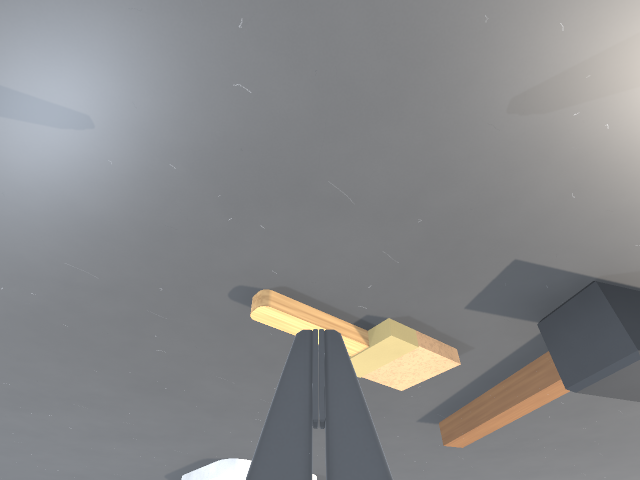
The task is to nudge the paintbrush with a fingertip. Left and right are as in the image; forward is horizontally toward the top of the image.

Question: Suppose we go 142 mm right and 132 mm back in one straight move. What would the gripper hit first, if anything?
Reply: Nothing
